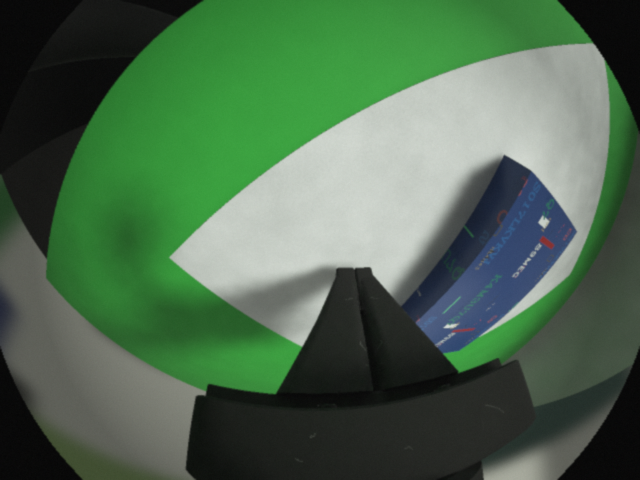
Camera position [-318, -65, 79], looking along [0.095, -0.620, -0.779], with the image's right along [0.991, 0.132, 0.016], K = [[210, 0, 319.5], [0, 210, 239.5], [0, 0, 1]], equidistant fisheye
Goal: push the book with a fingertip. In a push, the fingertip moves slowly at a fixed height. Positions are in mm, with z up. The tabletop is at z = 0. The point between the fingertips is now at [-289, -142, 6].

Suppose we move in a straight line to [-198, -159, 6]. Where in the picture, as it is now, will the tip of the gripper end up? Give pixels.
[463, 291]

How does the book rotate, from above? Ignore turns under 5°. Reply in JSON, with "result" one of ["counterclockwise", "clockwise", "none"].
{"result": "none"}

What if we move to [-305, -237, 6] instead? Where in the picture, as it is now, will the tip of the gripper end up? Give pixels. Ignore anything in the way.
[306, 343]
